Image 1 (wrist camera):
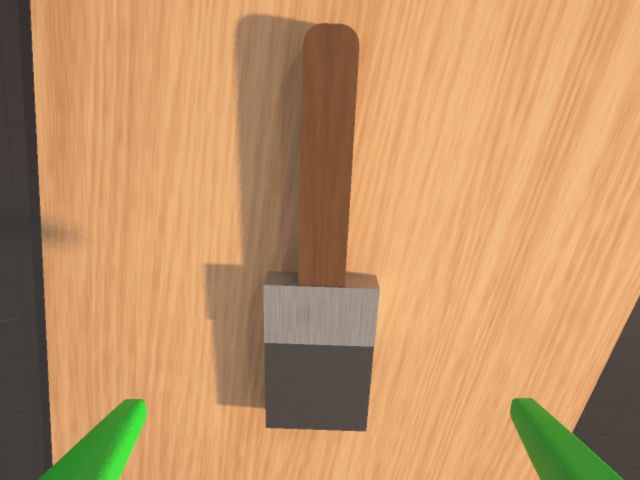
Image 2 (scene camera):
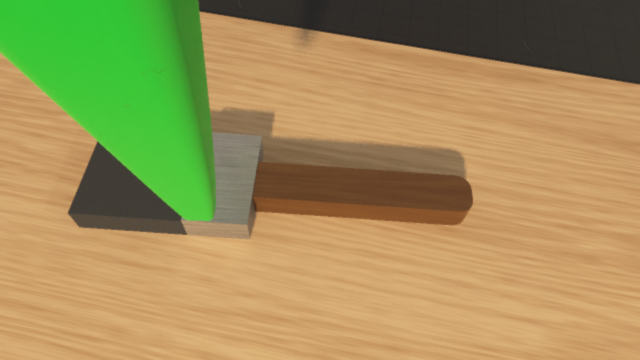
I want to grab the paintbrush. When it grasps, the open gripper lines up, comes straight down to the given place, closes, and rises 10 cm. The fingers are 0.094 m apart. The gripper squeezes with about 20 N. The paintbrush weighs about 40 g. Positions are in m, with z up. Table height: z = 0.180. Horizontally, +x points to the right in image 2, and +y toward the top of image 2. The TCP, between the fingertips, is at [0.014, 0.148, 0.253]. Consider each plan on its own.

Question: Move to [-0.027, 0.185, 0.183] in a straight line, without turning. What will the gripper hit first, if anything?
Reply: The paintbrush

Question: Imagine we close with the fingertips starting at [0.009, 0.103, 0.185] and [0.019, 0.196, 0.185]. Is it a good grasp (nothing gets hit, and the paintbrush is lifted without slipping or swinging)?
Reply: Yes

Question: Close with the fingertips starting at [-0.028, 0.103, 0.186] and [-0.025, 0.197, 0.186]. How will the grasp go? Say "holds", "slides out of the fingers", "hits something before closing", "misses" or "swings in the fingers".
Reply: holds

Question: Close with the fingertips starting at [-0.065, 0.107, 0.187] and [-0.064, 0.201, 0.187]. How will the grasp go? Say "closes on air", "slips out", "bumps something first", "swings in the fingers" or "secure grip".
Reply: closes on air

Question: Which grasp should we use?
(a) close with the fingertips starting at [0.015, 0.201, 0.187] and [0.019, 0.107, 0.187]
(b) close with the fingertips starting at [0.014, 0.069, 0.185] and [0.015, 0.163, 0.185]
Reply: (a)

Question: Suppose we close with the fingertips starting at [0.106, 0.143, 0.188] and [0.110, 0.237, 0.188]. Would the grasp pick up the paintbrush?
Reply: No

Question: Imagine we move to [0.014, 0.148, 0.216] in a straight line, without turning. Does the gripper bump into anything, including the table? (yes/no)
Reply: no

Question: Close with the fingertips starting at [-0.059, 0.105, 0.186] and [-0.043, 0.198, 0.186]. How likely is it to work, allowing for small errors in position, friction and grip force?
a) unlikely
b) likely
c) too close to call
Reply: b

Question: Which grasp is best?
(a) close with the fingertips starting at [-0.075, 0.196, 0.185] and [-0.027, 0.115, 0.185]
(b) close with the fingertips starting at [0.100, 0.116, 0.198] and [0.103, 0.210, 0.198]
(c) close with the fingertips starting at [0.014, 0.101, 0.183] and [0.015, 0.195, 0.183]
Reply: (c)

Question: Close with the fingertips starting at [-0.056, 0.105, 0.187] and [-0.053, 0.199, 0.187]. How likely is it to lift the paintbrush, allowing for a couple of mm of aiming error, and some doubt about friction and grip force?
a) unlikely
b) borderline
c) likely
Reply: b
